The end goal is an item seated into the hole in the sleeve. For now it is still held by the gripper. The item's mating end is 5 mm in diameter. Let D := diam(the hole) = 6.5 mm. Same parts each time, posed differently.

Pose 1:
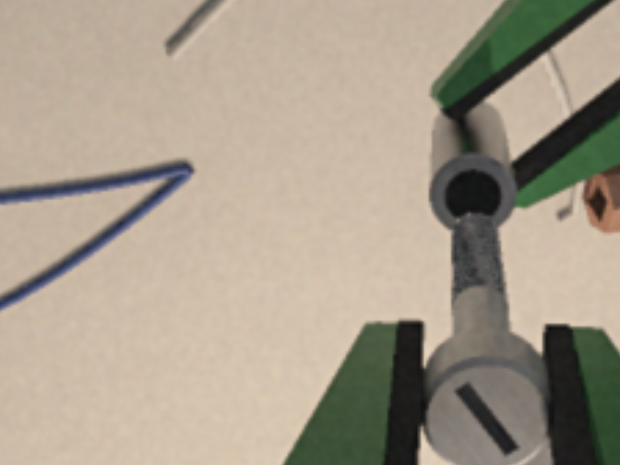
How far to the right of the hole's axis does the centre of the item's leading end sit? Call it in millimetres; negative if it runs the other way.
0
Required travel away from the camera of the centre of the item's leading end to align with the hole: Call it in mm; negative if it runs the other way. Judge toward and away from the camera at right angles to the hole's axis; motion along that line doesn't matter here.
0
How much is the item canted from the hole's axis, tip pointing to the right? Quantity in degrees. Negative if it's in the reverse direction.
0
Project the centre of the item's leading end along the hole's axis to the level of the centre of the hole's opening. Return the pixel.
(473, 196)

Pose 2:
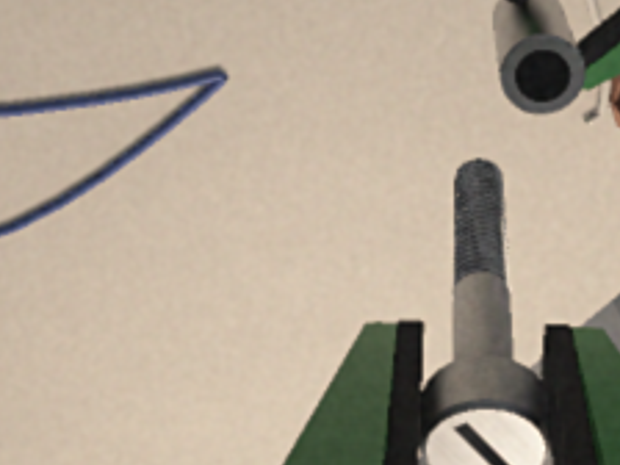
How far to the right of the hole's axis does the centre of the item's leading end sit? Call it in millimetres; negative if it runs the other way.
-8
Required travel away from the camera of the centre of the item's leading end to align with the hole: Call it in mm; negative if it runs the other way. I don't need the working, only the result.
-3
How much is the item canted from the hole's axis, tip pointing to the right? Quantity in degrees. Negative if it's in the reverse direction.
2
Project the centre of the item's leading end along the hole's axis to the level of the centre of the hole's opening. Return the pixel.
(475, 110)

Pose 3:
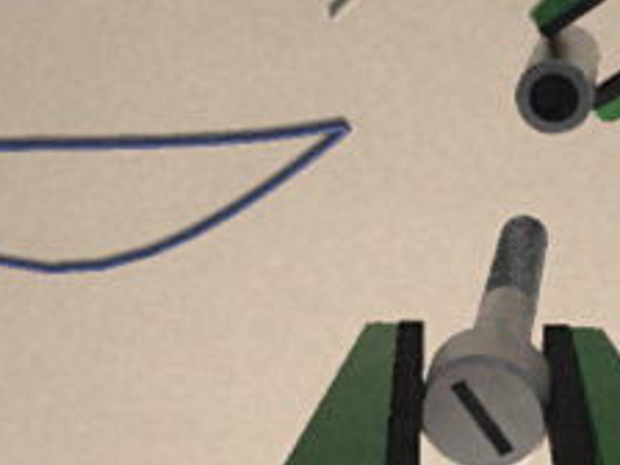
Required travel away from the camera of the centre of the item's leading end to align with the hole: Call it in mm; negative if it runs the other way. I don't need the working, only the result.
-7
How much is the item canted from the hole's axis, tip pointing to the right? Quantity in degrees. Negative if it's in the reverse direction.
-1
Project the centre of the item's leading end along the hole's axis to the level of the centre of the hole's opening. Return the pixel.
(547, 152)

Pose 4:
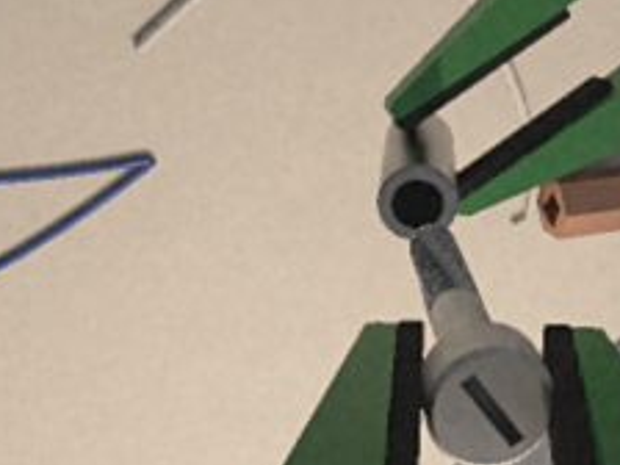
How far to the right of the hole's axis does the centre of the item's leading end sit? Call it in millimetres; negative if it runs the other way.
2
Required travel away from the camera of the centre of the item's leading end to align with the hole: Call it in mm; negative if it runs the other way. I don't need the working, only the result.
3
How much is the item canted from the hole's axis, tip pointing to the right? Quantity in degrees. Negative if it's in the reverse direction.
-7
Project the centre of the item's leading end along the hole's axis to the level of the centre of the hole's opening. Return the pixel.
(431, 182)
